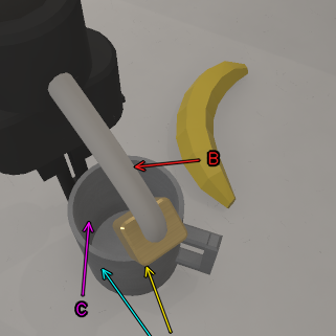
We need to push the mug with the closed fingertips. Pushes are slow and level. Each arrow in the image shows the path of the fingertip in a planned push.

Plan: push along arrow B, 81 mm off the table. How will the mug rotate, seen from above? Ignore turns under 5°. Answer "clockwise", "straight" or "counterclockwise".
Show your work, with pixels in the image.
The push goes from (198, 160) to (135, 166).
In the image, it goes mostly left.
The center of mass is at (138, 235). Projected to the push's height, it's at (135, 210).
The push's line passes above the center of mass.
Pushing left, above the center of mass, turns it counterclockwise.
Answer: counterclockwise
